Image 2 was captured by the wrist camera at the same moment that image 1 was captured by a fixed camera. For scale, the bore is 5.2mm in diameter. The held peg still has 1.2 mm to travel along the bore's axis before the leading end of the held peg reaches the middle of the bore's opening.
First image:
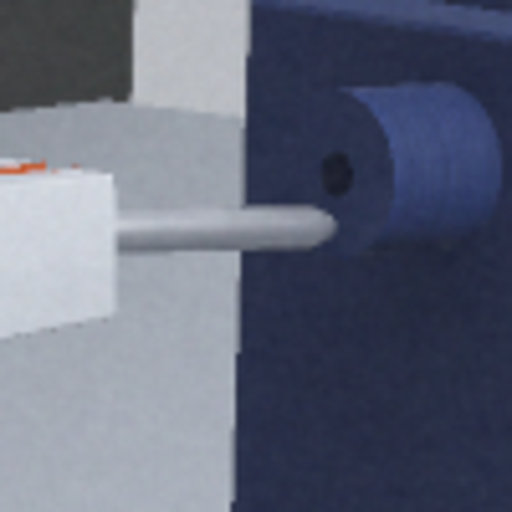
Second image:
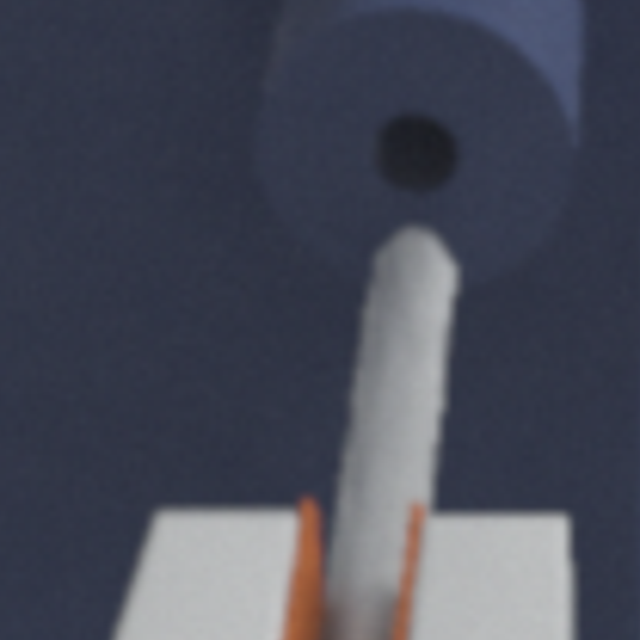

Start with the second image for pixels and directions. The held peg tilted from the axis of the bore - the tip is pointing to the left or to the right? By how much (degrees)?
0°
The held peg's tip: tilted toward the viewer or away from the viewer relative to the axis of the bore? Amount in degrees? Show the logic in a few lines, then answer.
If it were straight, the held peg would be seen about 31° from end-on
It's seen about 28° from end-on
Its tail end leans 31 - 28 = 3° toward the viewer, so its tip points away from the viewer
=> 3° away
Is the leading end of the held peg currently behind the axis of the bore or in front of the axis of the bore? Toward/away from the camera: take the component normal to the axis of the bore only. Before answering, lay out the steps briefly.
The second image: tip at (415, 251), bore at (415, 153)
The first image: tip at (326, 226), bore at (336, 174)
Let g be the gap along the axis, d the offset away from the second image's camera, and s the offset to the right in the second image
s ≈ 0.8 mm
In the second image it looks 5.6 mm out along the axis: 0.49 g + 0.87 d = 5.6
In the first image it looks 1.6 mm out along the axis: 0.73 g + 0.21 d - 0.65 s = 1.6
Solving: g = 1.3 mm, d = 5.7 mm
=> behind
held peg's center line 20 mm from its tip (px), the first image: (191, 230)
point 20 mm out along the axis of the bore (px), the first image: (199, 185)
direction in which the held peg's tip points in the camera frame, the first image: [0.66, -0.03, 0.75]
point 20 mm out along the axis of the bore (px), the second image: (390, 339)
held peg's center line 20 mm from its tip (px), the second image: (393, 426)
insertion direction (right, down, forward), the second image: [0.00, -0.65, 0.76]
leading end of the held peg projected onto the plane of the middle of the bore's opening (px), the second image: (417, 240)
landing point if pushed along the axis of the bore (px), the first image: (334, 225)
